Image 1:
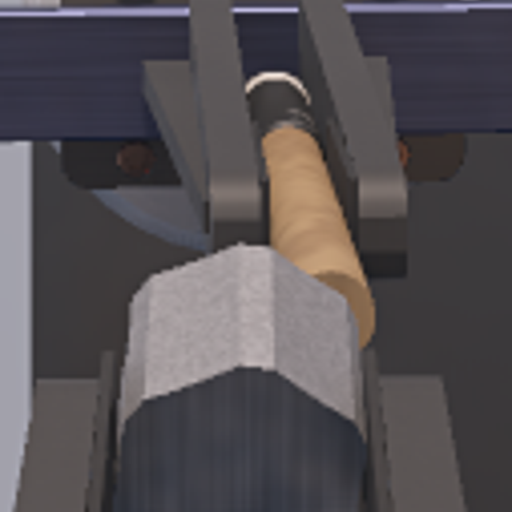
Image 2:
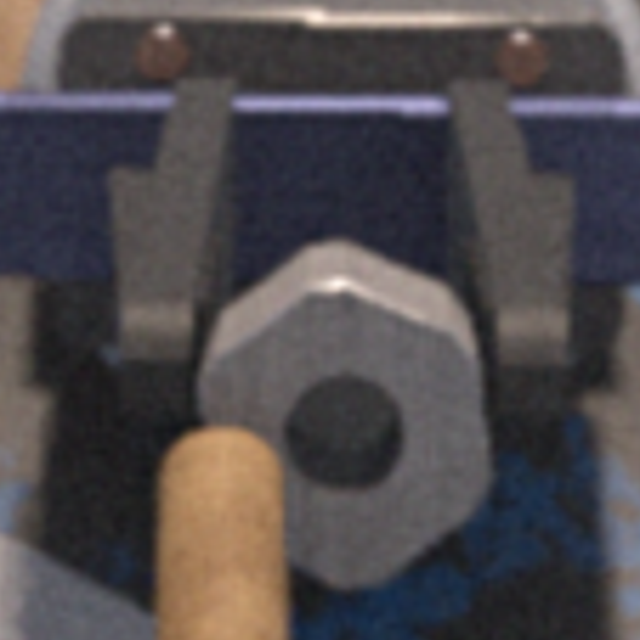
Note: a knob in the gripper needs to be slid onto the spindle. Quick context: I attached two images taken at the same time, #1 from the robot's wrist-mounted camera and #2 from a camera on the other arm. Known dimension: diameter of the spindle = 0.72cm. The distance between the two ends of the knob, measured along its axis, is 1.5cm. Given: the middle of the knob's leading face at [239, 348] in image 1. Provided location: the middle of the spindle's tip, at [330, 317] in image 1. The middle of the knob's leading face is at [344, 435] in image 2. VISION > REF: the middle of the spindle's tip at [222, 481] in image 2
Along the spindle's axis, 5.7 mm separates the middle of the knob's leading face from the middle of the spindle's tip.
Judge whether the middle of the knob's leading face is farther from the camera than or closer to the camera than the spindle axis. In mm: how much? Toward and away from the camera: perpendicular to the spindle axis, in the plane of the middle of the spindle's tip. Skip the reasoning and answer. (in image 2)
farther, 0.8 mm
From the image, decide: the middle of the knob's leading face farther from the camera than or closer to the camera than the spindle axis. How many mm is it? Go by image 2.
farther, 0.8 mm
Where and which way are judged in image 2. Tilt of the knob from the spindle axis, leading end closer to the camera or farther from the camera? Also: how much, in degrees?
closer, 20°
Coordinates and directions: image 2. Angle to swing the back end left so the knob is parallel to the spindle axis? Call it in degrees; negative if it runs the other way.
+1
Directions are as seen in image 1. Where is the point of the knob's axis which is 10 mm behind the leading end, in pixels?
[239, 436]
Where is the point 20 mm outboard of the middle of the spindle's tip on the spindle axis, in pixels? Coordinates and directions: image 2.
[223, 306]
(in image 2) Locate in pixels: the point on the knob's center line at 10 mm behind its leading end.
[344, 400]
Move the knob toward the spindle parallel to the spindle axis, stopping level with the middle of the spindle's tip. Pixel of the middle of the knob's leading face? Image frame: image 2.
[348, 489]
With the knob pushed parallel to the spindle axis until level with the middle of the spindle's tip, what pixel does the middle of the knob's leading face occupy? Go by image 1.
[236, 326]
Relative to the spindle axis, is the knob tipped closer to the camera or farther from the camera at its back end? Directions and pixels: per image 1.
farther
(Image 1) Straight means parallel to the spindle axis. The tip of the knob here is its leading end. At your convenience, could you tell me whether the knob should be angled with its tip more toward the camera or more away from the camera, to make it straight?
Away
